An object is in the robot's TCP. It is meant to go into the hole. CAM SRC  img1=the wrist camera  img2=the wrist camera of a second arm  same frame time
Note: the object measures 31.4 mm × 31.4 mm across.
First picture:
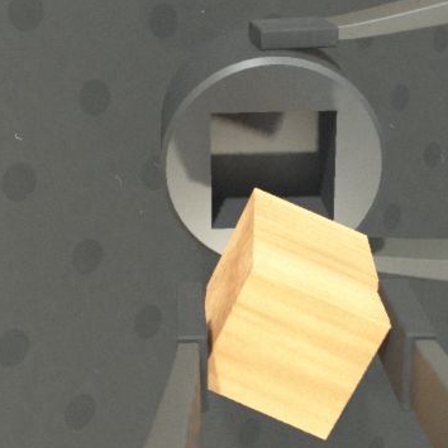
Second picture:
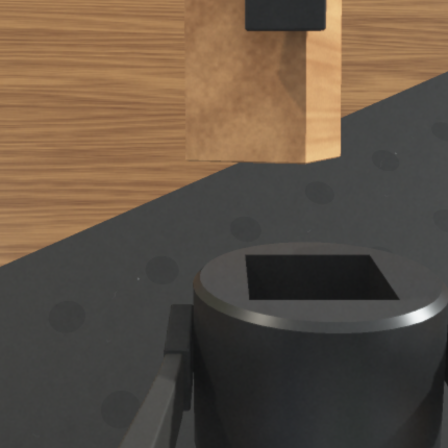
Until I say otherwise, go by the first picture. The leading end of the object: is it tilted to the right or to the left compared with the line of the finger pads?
Right
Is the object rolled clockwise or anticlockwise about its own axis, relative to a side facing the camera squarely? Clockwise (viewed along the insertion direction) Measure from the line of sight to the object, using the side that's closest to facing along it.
Clockwise
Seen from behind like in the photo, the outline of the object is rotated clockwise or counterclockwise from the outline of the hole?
clockwise
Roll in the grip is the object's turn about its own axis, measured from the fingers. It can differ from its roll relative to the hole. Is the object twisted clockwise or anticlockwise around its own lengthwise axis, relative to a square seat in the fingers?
Clockwise
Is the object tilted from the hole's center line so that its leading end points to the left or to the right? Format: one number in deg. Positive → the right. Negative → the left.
6
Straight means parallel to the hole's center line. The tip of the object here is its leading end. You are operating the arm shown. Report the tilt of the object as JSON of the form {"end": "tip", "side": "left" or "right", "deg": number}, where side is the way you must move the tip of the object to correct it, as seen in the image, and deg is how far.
{"end": "tip", "side": "left", "deg": 6}
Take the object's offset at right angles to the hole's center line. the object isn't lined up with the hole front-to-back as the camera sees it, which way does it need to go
forward, toward the camera
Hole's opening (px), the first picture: (272, 171)
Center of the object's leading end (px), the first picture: (285, 260)
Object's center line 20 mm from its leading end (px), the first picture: (287, 298)
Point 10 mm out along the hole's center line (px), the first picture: (277, 183)
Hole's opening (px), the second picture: (315, 275)
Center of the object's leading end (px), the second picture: (266, 159)
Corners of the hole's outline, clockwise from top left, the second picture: (245, 254), (369, 254), (400, 300), (249, 299)
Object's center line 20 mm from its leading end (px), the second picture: (266, 82)
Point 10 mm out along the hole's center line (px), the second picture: (316, 239)
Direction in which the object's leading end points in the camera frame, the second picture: [0.00, 1.00, 0.07]
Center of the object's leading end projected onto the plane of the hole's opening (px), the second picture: (265, 274)
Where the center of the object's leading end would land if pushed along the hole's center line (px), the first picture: (271, 212)
